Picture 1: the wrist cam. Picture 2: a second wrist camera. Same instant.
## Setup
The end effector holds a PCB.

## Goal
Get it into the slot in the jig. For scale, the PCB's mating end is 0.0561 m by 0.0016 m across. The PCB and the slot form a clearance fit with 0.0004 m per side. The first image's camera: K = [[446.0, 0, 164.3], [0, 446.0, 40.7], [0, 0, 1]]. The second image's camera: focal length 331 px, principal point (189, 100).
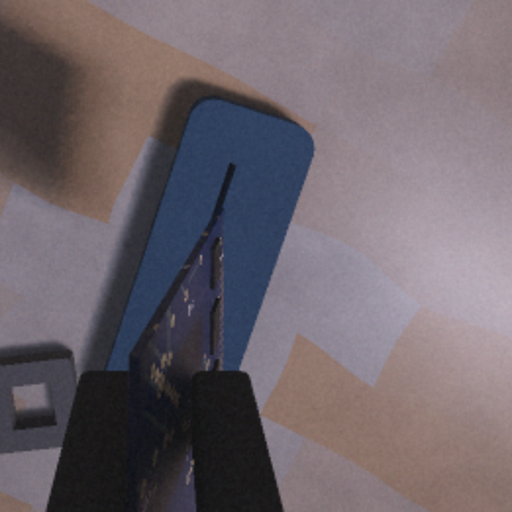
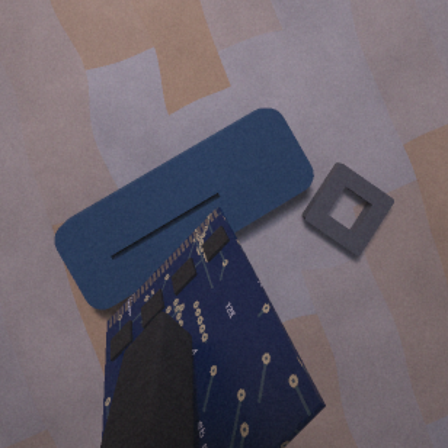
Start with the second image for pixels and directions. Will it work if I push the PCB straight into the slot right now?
No. Swing the PCB's rear end 9° left and 15° closer to the camera, pivoting on its leading end. Turn it 18° clockwise, as seen from its rear end. Then slide it straight in.
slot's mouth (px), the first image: (207, 241)
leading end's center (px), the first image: (220, 319)
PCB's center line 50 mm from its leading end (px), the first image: (157, 504)
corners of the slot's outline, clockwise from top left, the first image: (229, 162), (236, 165), (184, 318), (178, 316)
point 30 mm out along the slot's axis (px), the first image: (215, 296)
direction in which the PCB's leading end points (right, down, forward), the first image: [0.30, 0.04, 0.95]
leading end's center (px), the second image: (163, 265)
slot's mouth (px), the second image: (166, 226)
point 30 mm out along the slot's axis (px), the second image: (164, 254)
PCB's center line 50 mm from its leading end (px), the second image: (194, 441)
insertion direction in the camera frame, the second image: [-0.05, 0.03, 1.00]
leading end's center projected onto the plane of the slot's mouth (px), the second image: (165, 225)
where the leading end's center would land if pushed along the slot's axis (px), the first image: (208, 242)

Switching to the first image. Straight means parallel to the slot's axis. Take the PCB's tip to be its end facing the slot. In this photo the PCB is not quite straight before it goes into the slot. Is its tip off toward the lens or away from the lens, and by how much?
Away from the lens, 8°

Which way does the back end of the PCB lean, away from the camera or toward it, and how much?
Toward the camera, 8 degrees.
